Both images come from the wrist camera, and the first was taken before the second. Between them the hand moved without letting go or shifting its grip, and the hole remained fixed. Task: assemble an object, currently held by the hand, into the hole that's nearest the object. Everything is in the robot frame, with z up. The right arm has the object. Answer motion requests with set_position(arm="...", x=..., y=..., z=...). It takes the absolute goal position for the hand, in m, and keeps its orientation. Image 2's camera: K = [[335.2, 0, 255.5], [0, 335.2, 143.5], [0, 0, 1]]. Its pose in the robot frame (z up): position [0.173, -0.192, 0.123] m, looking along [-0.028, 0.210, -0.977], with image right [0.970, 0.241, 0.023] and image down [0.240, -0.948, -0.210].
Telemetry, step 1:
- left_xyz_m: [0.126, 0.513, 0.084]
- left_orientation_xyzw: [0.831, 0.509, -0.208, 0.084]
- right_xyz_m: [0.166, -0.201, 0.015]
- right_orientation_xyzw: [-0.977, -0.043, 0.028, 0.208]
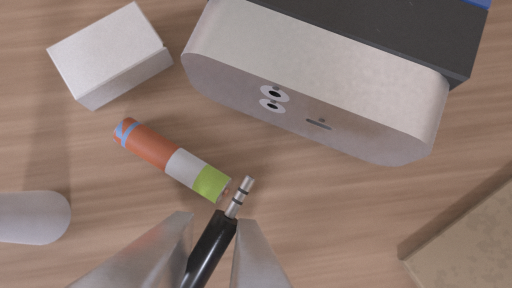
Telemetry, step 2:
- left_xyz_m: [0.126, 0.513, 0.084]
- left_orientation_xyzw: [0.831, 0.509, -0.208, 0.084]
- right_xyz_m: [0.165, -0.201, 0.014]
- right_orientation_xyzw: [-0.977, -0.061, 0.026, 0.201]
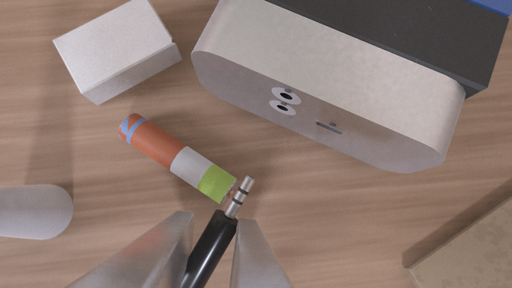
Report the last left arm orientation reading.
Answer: [0.831, 0.509, -0.208, 0.084]

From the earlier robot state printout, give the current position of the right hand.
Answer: [0.165, -0.201, 0.014]

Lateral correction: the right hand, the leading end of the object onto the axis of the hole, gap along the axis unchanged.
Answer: set_position(arm="right", x=0.165, y=-0.201, z=0.014)
